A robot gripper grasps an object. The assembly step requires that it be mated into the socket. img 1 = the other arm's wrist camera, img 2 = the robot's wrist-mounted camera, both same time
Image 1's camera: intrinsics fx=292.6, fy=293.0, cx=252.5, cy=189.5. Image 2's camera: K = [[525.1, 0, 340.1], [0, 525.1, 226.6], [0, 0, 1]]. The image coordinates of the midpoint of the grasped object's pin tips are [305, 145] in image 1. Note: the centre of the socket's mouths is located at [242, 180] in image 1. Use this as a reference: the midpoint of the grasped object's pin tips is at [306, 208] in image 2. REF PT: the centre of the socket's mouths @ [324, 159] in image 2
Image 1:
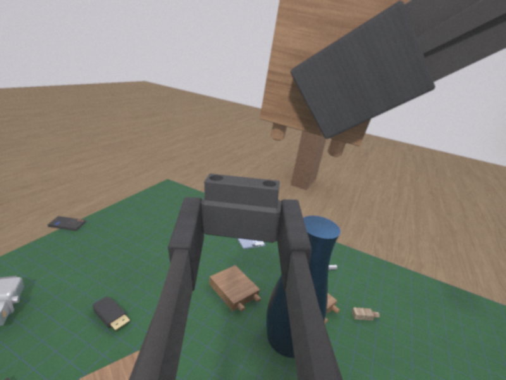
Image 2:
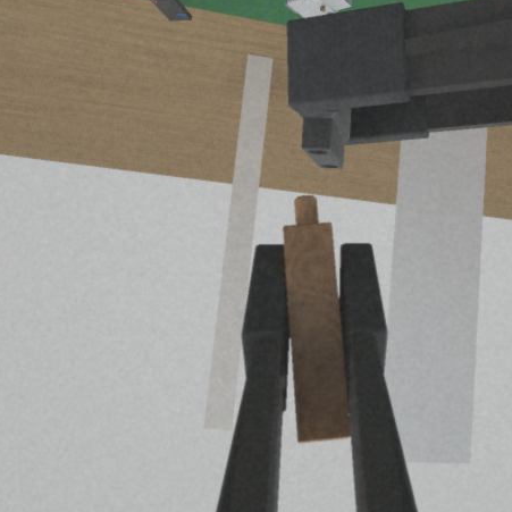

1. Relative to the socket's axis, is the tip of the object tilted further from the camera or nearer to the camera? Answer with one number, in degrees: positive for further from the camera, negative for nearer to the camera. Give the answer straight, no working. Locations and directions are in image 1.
9
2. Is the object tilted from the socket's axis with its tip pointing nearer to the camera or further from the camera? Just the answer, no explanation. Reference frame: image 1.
Further
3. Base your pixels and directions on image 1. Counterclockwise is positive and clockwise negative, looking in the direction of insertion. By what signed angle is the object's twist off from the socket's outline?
-10°
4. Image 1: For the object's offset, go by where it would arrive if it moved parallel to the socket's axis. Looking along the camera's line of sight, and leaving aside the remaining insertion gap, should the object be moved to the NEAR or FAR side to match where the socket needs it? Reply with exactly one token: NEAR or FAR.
FAR
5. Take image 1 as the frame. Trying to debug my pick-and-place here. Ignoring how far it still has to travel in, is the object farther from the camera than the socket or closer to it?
Closer
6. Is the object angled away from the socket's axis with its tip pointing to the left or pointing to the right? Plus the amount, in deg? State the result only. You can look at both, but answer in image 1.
Left, 6°
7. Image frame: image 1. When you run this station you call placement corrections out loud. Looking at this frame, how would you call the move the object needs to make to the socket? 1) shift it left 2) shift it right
1
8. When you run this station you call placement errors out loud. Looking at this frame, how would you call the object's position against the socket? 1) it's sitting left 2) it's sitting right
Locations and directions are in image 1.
2
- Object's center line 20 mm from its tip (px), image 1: [320, 93]
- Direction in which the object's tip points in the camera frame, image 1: [-0.14, 0.79, 0.60]
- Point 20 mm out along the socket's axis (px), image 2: [320, 225]
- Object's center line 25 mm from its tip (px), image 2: [313, 306]
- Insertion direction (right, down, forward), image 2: [0.06, -1.00, 0.06]
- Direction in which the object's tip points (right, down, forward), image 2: [-0.09, -0.98, 0.19]
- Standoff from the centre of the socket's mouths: 17.1 mm
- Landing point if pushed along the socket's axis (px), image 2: [310, 142]
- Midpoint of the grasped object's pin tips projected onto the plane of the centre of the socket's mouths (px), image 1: [299, 186]
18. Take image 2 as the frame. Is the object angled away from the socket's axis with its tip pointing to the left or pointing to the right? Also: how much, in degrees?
Left, 8°
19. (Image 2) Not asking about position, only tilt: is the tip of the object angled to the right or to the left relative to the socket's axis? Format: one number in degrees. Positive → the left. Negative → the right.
8
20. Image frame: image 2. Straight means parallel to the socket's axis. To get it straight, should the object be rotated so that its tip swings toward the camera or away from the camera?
Toward the camera
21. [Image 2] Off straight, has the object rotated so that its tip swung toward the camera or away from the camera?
Away from the camera
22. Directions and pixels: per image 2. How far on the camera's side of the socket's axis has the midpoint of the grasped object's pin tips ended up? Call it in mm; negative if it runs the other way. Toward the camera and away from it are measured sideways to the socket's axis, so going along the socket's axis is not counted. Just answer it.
22.8
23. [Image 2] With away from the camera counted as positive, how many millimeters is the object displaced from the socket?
-22.8 mm
